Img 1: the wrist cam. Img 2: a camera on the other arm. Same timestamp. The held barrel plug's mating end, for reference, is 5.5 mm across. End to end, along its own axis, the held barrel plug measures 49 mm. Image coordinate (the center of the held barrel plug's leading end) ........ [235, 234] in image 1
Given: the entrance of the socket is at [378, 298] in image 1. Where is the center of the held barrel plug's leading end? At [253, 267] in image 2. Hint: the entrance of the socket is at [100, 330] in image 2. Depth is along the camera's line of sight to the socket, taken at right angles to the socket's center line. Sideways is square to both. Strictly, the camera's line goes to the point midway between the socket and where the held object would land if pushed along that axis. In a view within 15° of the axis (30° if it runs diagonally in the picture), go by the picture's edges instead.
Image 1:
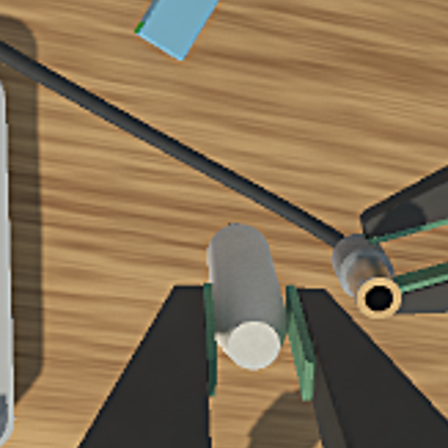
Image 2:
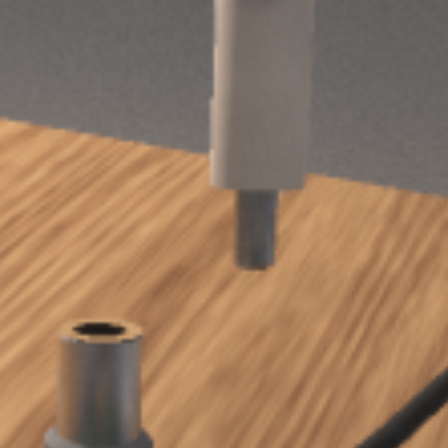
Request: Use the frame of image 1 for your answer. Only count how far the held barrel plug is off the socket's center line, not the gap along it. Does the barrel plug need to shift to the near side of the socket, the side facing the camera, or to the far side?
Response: far

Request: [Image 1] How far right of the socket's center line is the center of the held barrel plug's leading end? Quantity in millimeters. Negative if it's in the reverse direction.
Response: -23.6

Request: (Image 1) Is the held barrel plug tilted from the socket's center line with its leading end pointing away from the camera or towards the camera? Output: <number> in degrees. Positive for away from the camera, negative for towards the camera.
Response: 0.0
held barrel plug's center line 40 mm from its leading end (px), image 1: [249, 318]
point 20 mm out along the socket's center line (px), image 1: [402, 342]
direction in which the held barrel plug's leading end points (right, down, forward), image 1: [0.01, -0.22, 0.98]
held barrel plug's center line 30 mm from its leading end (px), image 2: [264, 35]
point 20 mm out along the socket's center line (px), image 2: [103, 152]
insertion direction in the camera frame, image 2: [0.00, 0.97, 0.23]
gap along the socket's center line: 1.5 mm
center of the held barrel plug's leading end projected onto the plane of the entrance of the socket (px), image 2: [252, 278]
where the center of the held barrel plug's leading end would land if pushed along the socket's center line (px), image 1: [235, 231]
